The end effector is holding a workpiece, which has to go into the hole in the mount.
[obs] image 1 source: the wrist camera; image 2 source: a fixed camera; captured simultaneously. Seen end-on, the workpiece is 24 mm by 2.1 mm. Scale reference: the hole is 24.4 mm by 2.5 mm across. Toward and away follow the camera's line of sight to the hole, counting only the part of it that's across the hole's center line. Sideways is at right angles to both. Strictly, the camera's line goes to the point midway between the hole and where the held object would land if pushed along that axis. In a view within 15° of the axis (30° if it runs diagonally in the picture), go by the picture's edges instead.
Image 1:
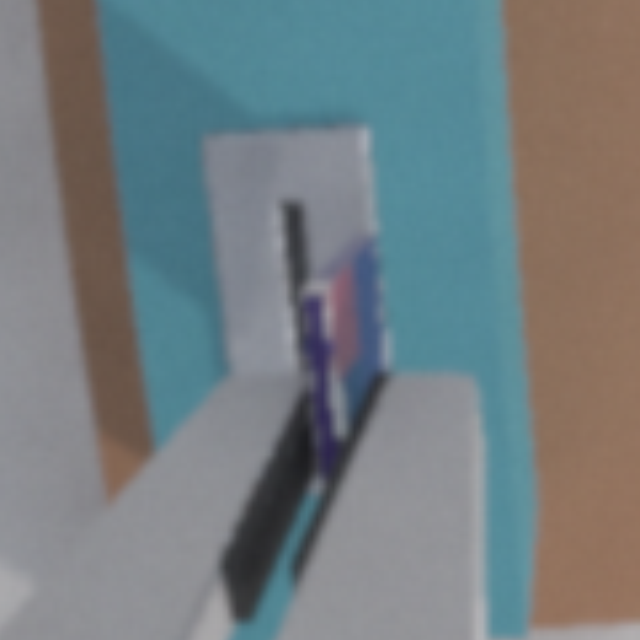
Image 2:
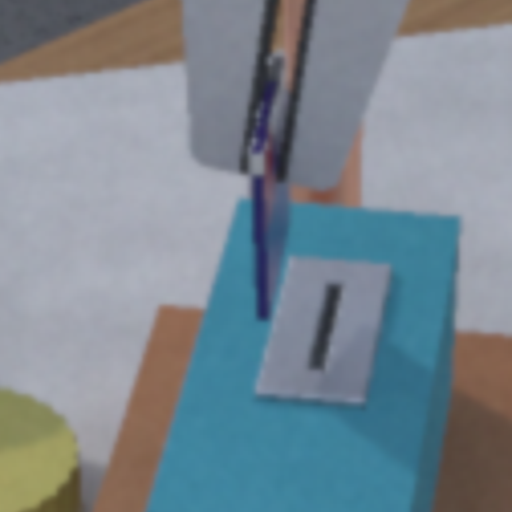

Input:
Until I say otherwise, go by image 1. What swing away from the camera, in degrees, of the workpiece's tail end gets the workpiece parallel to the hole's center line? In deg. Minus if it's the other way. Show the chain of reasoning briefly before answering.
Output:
Leading end at [375, 357]
30 mm back along its center line: [330, 432]
If it were straight, that would be at [334, 486]
The difference has a component of 47.3 px nearer to the camera
At about 11.1 px/mm, that's 47.3 / 11.1 = 4.3 mm
Its tail end leans asin(4.3 / 30) = 8° that way, so its leading end points further from the camera
Final answer: 8
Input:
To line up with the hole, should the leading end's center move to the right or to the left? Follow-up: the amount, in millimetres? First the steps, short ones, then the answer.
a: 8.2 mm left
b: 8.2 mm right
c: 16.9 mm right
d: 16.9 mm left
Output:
Leading end at [375, 357], hole at [302, 319]
Gap along the axis ≈ 8.7 mm
Pushed straight in, it lands at [384, 327]
Its miss has a component of 79.9 px to the right
Scale that way ≈ 9.79 px/mm
Offset = 79.9 / 9.79 = 8.2 mm
Final answer: a
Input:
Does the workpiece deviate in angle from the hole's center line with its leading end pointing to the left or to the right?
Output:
Right
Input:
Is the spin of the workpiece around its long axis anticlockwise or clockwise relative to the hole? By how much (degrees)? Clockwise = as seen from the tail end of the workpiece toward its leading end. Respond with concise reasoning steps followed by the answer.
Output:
Across its leading end, its midline runs from [364, 358] to [385, 356]
Matched to the hole, that would run from [364, 358] to [385, 356]
So it's rolled about 0°
Final answer: 0°
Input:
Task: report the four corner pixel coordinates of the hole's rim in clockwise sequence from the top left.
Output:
[277, 203], [301, 202], [327, 431], [304, 432]
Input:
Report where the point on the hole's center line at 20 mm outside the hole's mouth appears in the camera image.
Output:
[269, 393]
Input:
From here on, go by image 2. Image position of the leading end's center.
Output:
[274, 269]
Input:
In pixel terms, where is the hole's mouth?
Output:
[326, 325]
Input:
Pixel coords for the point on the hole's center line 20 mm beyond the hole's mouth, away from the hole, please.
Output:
[328, 215]
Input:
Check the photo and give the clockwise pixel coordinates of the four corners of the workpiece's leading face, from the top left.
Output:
[278, 218], [291, 219], [270, 321], [256, 320]
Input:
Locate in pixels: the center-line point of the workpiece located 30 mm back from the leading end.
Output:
[268, 114]
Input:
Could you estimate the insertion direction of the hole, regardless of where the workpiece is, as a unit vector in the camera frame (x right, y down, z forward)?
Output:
[-0.03, 0.75, 0.66]
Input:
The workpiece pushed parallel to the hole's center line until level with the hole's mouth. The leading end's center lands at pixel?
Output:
[274, 316]
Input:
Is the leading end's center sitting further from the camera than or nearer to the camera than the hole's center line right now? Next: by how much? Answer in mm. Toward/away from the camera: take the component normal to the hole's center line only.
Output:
Further, 2.4 mm
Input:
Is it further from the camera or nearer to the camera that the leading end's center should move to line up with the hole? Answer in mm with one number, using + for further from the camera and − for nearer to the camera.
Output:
-2.4
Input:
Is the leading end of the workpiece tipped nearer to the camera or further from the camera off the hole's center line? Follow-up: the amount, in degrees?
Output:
Further, 9°
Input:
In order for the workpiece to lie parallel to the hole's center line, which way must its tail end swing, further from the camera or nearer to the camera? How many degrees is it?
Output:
Further, 9°
